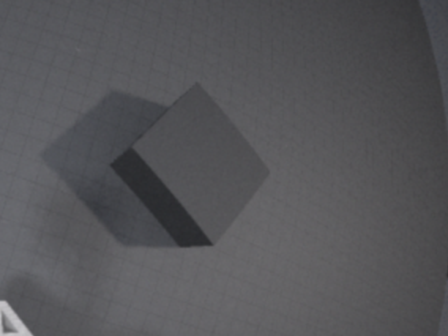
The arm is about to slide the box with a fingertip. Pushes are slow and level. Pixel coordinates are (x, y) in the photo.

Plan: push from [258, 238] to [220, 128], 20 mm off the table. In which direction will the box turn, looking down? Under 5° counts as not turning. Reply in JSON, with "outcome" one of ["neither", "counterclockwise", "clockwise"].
{"outcome": "counterclockwise"}
